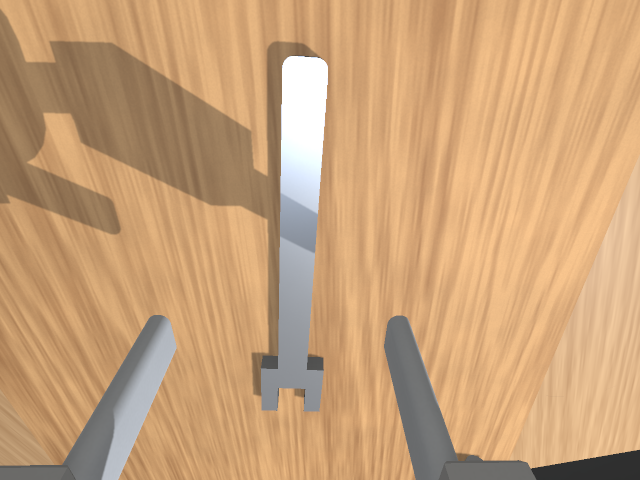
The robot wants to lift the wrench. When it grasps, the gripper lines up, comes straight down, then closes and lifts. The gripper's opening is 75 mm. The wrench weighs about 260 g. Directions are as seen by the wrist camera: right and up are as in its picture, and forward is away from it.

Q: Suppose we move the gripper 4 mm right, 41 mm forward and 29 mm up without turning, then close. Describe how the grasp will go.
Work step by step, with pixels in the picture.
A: Open fingertips: (220, 247) and (377, 248)
Their height above the table: 2 mm
Way in: clear.
The fingers overlap it by 7 mm from their tips.
Width at the pads: 16 mm
Once gripped, the pads press on it head-on.
Weight: about 260 g
Center of mass: (295, 292), 25 mm horizontally from the middle of where it's gripped
The pads can hold that.
Answer: It's held firmly, and lifts cleanly.
